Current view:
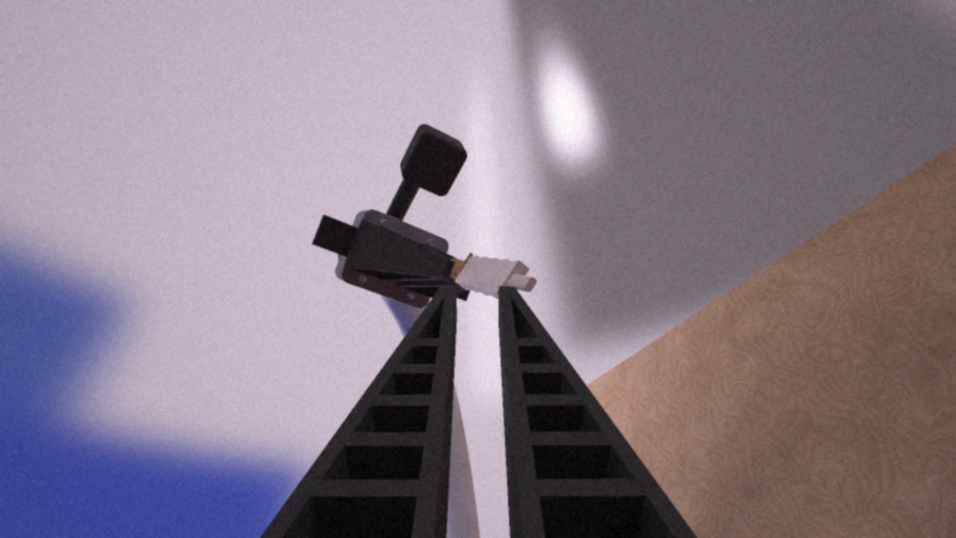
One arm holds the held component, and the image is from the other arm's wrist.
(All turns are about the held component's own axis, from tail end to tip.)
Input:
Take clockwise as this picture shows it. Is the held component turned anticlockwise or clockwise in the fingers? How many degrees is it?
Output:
14 degrees clockwise

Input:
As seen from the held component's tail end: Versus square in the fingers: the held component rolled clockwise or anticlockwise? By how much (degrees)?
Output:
14 degrees anticlockwise

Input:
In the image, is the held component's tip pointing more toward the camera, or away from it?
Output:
Toward

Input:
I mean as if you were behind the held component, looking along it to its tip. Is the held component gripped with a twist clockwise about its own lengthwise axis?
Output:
No

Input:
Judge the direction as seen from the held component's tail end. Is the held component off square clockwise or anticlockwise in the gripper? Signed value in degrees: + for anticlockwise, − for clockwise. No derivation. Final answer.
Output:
14
